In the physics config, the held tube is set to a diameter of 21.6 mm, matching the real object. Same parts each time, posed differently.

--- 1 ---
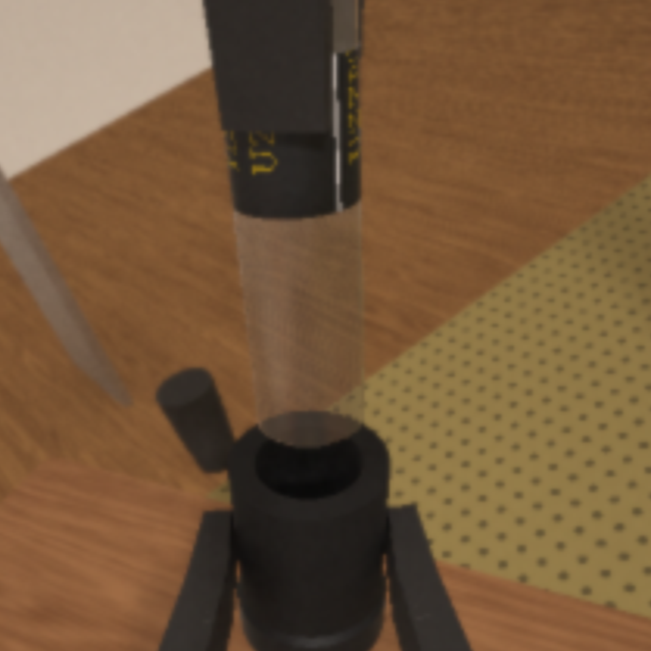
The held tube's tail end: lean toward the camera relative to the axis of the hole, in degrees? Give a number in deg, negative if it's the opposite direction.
-8.5

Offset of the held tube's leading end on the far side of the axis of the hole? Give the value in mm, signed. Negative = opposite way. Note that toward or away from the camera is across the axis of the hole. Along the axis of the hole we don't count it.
2.7

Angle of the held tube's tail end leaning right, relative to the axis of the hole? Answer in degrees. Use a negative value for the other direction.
-2.2

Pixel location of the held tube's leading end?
(311, 421)

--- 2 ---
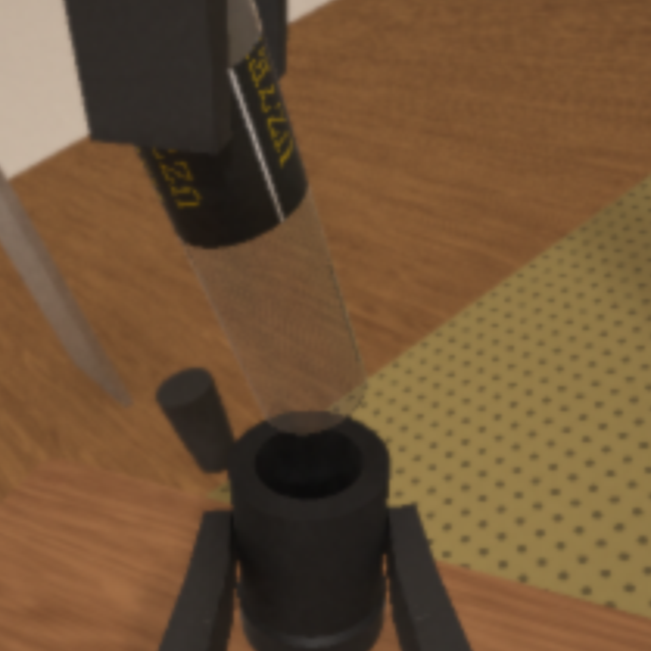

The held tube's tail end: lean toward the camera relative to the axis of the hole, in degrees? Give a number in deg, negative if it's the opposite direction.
8.4

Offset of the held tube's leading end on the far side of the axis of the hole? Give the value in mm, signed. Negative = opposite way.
2.6

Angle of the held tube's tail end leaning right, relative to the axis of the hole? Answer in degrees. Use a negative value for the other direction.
-15.0

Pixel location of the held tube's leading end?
(314, 394)

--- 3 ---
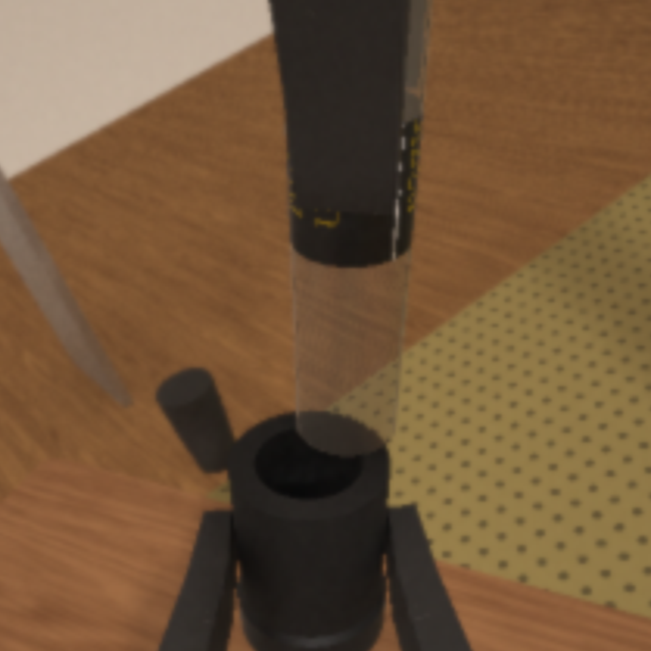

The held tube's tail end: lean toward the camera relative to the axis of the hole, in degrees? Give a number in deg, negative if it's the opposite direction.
0.0

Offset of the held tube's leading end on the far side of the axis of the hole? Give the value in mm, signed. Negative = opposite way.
11.2

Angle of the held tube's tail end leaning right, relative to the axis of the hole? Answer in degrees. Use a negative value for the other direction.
0.0

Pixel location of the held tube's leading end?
(346, 426)

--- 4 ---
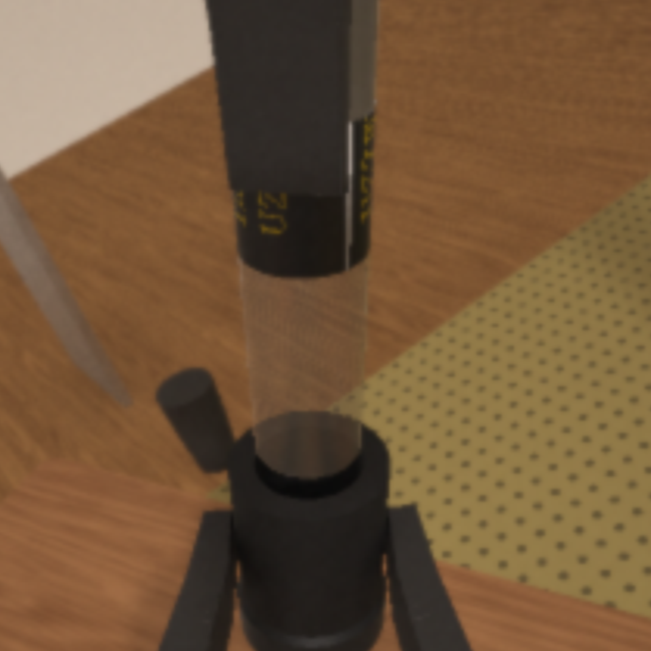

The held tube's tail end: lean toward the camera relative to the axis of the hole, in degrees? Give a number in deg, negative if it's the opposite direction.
0.0

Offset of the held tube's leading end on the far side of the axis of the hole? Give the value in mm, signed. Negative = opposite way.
0.0

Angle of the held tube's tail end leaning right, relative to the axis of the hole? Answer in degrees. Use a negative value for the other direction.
0.0

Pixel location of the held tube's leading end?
(308, 445)

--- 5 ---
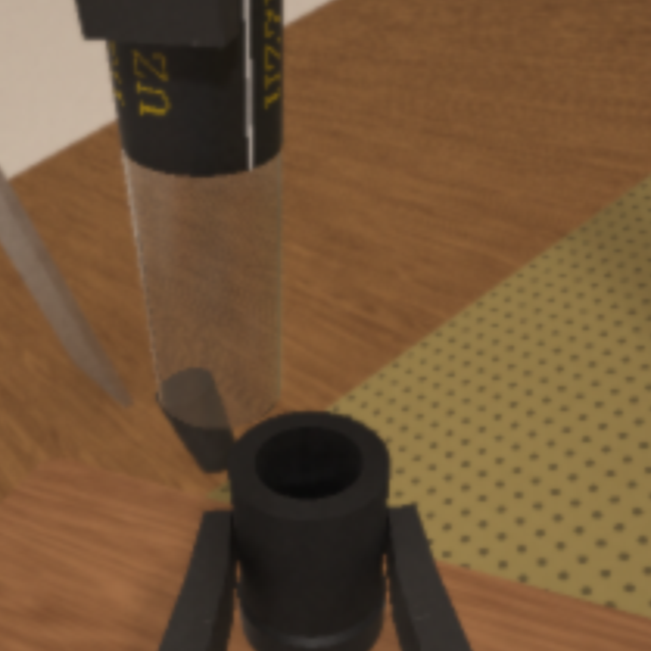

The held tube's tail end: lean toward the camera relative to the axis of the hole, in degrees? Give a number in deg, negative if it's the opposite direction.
2.2

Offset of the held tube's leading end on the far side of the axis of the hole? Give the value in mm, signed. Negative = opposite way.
-7.6

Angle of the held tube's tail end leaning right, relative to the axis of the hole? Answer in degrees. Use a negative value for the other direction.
2.7

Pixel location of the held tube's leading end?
(220, 392)

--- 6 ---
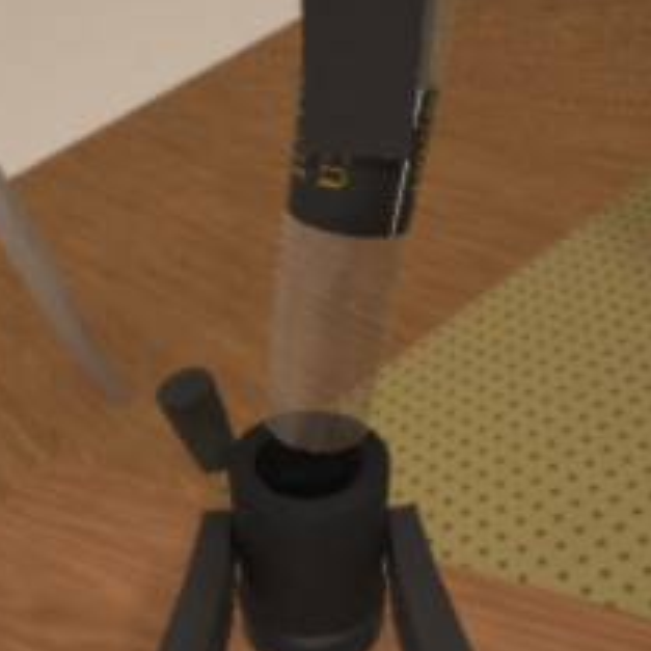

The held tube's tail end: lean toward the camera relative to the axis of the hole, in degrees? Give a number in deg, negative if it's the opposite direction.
-7.5

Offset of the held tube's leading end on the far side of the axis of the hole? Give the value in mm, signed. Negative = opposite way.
5.4

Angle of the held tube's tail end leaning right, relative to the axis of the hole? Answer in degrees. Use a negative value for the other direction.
8.9

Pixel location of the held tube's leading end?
(313, 426)

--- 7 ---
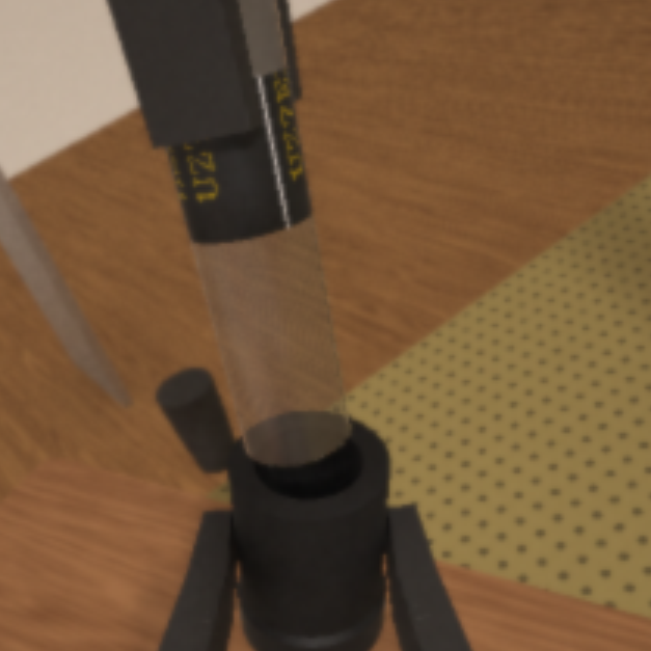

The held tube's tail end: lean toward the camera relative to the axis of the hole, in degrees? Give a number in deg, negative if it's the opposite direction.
-12.7

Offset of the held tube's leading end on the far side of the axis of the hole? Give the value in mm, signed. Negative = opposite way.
-0.2

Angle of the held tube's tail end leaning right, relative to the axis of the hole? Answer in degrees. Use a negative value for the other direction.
-9.3

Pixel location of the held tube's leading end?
(298, 441)

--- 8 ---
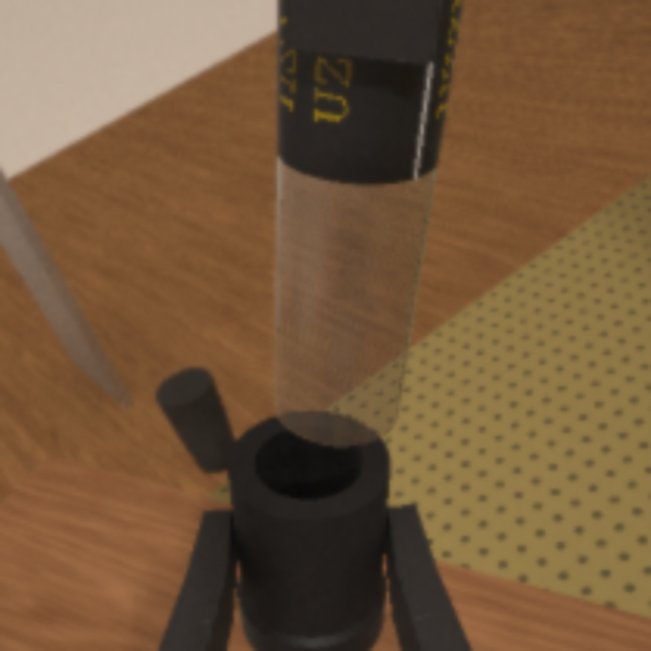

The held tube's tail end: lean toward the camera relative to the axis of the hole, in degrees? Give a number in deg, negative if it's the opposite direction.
-1.2

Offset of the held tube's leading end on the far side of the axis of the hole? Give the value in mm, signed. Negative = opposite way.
-13.0

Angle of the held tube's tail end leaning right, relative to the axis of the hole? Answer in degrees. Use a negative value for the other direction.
3.3

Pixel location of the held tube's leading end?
(336, 410)
